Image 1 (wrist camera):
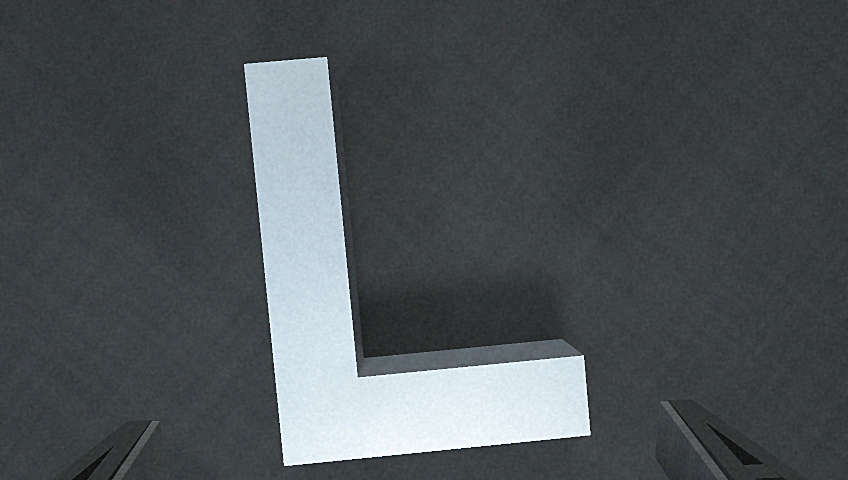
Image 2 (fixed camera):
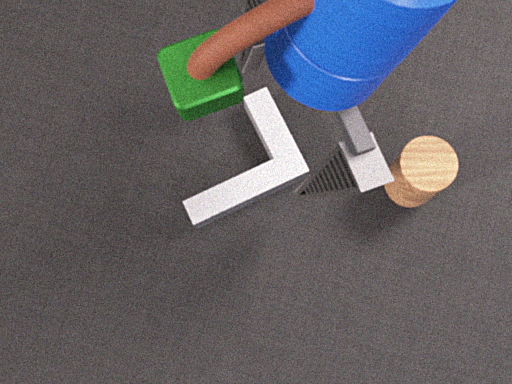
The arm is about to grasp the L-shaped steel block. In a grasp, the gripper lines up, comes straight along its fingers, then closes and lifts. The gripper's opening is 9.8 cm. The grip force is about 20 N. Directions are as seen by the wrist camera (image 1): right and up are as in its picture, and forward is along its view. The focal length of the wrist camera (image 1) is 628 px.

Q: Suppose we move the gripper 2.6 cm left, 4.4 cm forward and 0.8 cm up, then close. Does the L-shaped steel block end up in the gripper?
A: No

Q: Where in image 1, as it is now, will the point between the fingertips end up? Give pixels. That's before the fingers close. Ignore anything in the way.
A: (319, 357)

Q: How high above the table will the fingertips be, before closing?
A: 0.7 cm

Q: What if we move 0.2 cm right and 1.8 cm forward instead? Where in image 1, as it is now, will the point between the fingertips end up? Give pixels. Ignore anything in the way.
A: (424, 413)

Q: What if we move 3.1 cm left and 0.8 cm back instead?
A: (246, 453)

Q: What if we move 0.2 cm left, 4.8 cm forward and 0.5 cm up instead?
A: (409, 365)
